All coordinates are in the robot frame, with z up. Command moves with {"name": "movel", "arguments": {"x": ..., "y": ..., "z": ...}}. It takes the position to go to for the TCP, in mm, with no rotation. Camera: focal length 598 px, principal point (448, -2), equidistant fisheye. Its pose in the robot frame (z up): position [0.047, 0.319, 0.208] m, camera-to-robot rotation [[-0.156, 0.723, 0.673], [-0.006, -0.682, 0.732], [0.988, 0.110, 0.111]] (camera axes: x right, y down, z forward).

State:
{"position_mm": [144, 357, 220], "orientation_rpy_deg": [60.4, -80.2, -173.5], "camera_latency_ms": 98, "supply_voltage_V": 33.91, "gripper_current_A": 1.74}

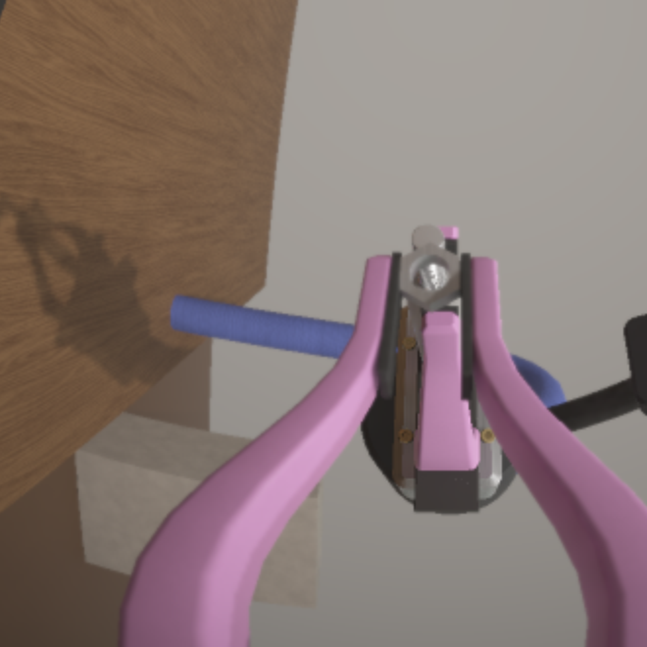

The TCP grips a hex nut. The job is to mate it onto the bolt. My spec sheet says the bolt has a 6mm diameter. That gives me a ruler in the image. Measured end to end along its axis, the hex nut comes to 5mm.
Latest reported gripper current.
1.74 A
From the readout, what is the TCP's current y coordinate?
357
